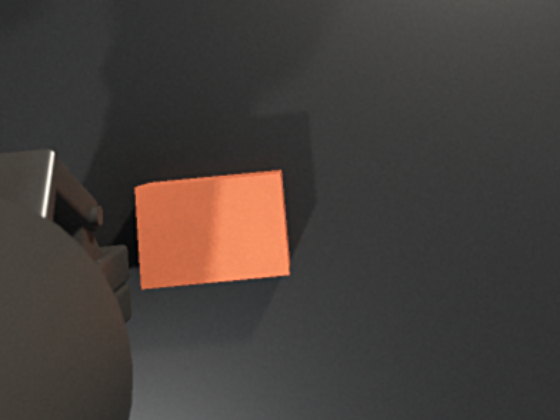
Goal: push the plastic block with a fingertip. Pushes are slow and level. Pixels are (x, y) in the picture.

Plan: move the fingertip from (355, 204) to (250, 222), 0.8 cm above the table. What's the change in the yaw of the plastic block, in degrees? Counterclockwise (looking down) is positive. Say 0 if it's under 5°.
0
